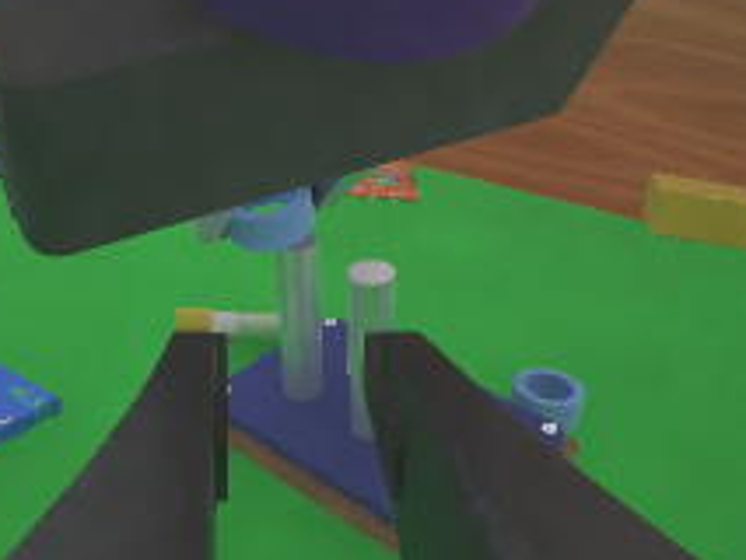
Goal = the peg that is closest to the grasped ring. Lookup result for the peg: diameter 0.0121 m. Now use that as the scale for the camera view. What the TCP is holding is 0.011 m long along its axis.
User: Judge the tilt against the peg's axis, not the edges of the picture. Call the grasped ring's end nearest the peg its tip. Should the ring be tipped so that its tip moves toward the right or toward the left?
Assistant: Its tip should move toward the left.
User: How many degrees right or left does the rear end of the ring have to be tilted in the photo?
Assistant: 6° right.
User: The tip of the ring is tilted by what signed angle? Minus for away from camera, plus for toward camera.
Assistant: -10°
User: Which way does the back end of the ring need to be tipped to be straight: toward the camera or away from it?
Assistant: The back end needs to be tipped away from the camera.
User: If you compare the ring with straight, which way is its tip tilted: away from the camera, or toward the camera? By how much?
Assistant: Away from the camera, 10 degrees
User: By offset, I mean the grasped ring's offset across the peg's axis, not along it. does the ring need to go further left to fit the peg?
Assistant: no
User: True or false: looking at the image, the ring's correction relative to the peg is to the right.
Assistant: True
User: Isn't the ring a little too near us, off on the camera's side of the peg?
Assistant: No
